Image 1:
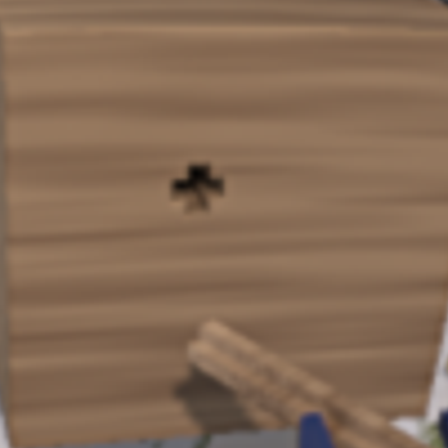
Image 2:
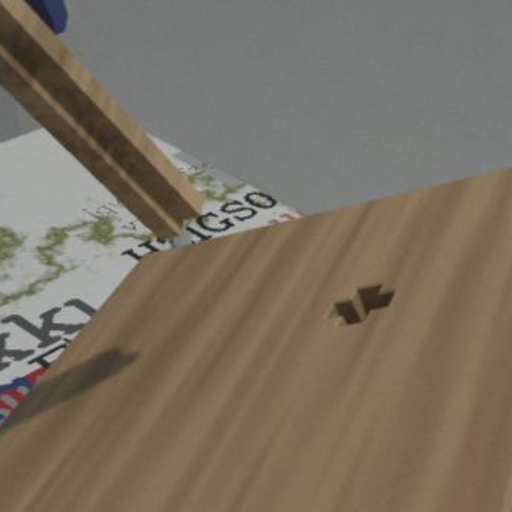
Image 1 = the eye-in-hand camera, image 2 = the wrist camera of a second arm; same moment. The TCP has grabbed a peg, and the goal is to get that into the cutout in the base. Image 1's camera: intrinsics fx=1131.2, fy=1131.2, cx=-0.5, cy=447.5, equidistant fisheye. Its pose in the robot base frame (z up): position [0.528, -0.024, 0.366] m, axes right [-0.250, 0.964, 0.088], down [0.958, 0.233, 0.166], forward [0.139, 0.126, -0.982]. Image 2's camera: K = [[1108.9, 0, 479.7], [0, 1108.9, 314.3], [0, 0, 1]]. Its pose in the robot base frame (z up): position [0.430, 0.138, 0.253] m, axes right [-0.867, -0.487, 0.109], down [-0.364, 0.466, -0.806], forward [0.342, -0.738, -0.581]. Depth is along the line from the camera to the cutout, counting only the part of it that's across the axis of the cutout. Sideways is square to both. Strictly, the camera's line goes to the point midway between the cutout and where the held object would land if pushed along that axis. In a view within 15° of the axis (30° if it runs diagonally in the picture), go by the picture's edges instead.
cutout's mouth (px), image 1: (198, 190)
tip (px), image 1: (206, 344)
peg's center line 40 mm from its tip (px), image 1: (366, 441)
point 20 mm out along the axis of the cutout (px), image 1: (228, 234)
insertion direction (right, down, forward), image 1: [-0.11, -0.58, 0.81]
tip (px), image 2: (175, 213)
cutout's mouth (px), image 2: (359, 304)
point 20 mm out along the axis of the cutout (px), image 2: (303, 184)
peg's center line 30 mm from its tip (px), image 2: (41, 74)
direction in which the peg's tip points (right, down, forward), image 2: [0.33, 0.50, 0.80]
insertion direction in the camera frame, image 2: [0.33, 0.81, 0.48]
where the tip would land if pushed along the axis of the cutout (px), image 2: (234, 322)
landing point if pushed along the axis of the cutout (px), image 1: (180, 294)
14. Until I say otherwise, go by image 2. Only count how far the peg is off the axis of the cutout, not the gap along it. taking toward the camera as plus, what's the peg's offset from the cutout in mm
-14 mm
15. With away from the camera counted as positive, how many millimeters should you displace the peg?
-14 mm
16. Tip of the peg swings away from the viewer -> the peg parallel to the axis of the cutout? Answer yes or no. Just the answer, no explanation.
no
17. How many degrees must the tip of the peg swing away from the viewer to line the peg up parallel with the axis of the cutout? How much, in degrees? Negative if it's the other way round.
-24
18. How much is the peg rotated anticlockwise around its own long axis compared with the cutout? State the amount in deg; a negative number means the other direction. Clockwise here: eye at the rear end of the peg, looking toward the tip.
2
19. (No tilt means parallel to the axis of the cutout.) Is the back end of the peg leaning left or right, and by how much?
Left, 11°
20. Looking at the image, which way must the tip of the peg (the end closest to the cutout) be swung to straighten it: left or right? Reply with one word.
left
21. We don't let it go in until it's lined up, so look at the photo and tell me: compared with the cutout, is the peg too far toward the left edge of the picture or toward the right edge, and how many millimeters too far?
Toward the left edge, 18 mm
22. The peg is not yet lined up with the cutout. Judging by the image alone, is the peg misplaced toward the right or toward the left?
Toward the left
